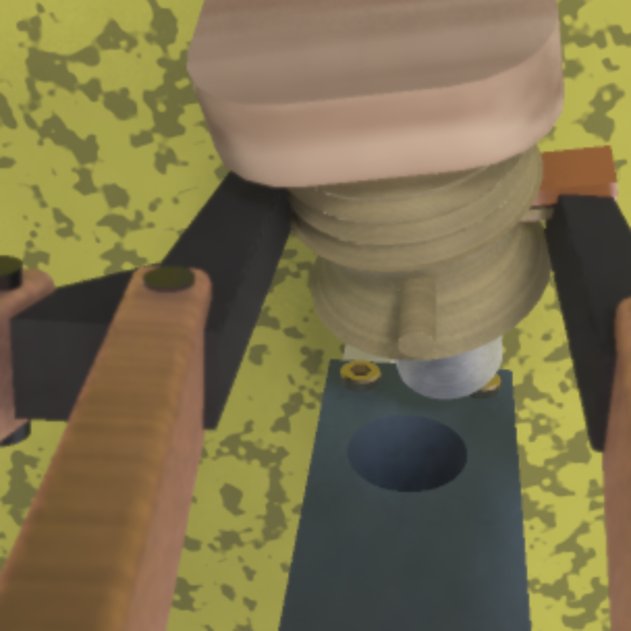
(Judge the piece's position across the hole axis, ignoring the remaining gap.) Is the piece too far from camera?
Yes

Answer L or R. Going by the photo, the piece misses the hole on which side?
R

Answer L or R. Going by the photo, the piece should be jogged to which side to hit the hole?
L

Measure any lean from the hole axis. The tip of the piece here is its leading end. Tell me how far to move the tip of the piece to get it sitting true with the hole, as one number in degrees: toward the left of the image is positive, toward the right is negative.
11°

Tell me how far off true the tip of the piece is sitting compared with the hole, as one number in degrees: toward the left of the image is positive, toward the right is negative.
-11°

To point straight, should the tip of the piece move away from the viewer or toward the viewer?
toward
